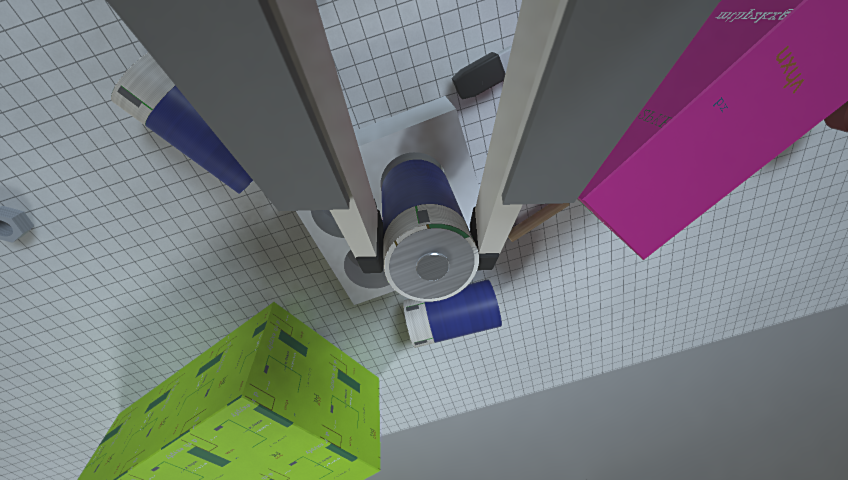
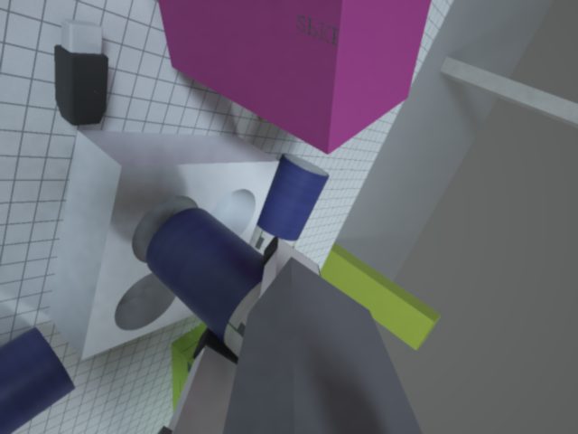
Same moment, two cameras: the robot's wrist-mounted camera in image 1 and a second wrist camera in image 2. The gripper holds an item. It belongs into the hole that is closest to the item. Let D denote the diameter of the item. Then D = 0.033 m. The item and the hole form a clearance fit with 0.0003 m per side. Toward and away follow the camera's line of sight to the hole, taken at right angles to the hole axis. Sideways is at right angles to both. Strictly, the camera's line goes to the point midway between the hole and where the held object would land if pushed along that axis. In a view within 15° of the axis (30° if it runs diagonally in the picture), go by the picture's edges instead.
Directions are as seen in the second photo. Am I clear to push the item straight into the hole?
Yes. It's lined up and straight, so guide it straight in.

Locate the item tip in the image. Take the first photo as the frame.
(415, 191)

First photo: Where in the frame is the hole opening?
(413, 184)

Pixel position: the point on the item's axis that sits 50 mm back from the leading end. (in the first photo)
(428, 248)

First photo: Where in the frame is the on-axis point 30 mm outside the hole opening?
(420, 211)

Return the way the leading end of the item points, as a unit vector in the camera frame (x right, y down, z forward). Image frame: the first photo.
[-0.12, -0.51, 0.85]

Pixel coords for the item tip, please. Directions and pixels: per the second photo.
(180, 241)

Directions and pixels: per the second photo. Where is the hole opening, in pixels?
(168, 230)

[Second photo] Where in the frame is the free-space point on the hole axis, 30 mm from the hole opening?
(213, 270)

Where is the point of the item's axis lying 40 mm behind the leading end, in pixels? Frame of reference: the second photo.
(246, 299)

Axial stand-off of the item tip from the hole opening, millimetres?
9 mm

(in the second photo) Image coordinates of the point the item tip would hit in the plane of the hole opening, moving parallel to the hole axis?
(168, 230)

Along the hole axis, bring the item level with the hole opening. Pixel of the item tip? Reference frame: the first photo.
(413, 184)

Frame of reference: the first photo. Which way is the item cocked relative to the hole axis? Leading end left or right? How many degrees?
0°
